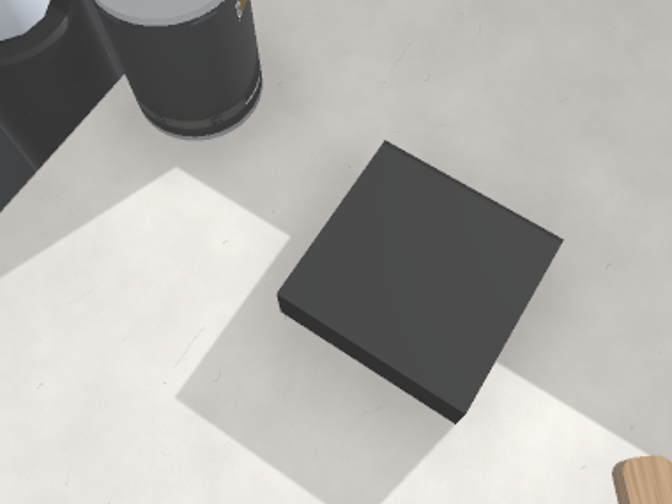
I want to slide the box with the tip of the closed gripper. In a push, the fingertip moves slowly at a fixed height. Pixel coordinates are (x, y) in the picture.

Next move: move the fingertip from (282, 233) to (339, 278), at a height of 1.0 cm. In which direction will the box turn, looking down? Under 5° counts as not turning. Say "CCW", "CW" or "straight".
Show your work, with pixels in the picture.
In the picture, it goes mostly right.
The center of mass is at (418, 276). Projected to the push's height, it's at (417, 280).
The push's line passes below the center of mass.
Pushing right, below the center of mass, turns it counterclockwise.
Answer: CCW
